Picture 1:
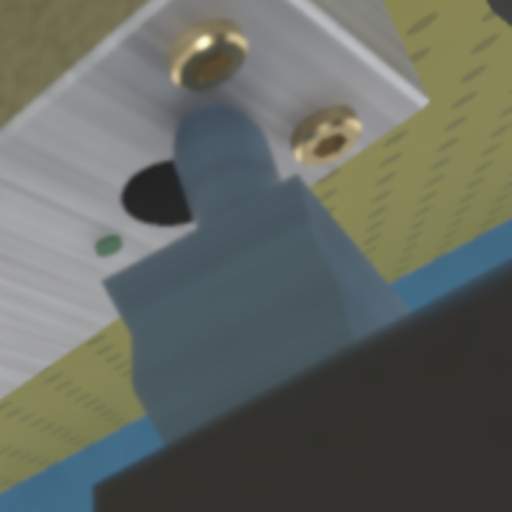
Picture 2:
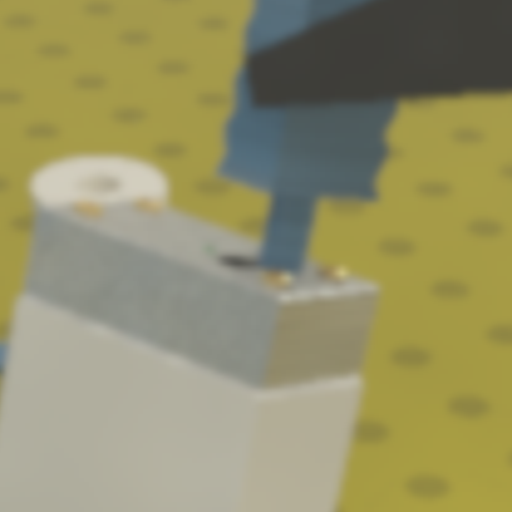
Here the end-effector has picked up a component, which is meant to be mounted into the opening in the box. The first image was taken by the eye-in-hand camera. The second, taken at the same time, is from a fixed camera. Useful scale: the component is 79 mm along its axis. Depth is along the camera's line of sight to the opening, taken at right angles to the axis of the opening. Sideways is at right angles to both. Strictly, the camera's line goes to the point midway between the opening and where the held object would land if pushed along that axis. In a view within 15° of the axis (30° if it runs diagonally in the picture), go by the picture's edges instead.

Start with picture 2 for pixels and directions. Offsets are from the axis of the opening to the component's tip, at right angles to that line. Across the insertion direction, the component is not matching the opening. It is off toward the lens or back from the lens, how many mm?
Toward the lens, 0.8 mm.
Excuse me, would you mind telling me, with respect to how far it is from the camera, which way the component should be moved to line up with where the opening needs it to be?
Farther from the camera
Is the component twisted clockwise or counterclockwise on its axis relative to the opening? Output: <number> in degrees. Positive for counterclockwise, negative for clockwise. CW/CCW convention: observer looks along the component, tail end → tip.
-10
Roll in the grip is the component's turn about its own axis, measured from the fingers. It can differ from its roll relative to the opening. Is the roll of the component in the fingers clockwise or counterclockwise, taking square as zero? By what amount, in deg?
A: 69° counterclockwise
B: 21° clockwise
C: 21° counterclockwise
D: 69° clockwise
B
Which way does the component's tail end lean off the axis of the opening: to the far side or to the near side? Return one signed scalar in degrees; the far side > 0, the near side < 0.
2
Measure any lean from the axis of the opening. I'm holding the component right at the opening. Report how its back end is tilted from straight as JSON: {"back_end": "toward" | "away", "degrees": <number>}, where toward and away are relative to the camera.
{"back_end": "away", "degrees": 2}
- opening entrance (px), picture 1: (174, 194)
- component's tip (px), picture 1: (216, 137)
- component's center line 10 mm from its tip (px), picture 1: (261, 269)
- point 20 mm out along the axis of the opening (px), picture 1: (272, 454)
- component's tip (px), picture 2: (279, 270)
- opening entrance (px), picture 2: (241, 262)
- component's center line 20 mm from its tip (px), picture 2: (308, 136)
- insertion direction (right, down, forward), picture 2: [-0.20, 0.90, 0.38]
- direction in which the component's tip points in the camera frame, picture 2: [-0.20, 0.92, 0.34]
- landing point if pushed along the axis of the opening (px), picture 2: (279, 272)
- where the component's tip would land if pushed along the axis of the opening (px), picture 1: (214, 134)
